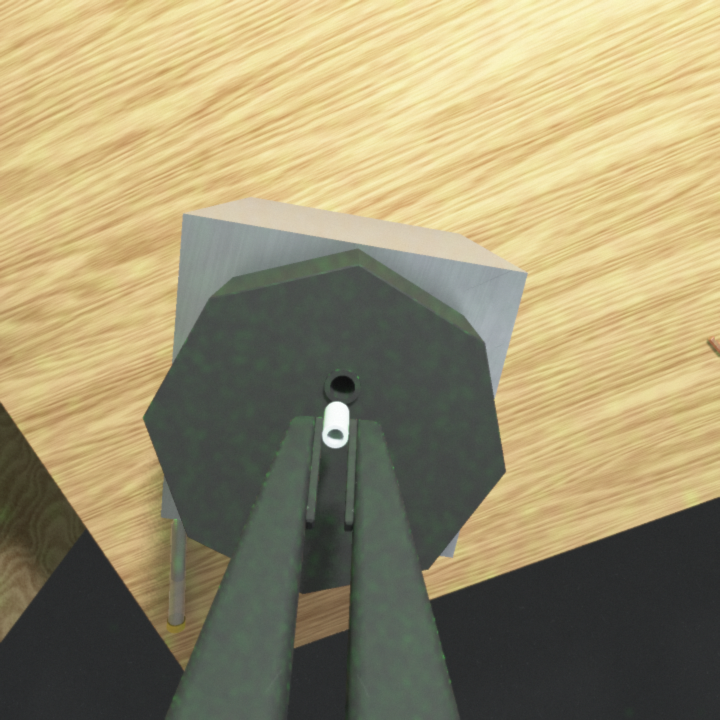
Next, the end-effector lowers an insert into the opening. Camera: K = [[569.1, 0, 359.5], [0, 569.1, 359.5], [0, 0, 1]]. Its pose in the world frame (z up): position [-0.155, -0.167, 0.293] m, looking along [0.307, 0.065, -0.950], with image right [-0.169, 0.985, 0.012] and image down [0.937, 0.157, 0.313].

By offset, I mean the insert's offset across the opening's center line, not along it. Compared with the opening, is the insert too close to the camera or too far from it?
Too far

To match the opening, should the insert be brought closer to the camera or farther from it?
Closer

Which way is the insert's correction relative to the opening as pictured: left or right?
Right

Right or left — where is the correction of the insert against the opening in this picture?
Right

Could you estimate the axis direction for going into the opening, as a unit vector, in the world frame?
[0.00, 0.00, -1.00]

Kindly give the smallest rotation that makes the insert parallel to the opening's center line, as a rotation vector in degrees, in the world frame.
[0, 0, 0]

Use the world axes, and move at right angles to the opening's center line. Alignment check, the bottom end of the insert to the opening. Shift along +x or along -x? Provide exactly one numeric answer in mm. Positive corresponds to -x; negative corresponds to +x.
+2.7
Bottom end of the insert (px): (336, 413)
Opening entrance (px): (342, 387)
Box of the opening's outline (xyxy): [330, 375, 355, 398]
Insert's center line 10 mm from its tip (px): (335, 429)
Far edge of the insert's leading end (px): (336, 424)
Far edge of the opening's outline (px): (341, 398)
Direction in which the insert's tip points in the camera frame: [-0.01, -0.31, 0.95]
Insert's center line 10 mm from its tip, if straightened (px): (335, 429)
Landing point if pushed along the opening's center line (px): (338, 395)
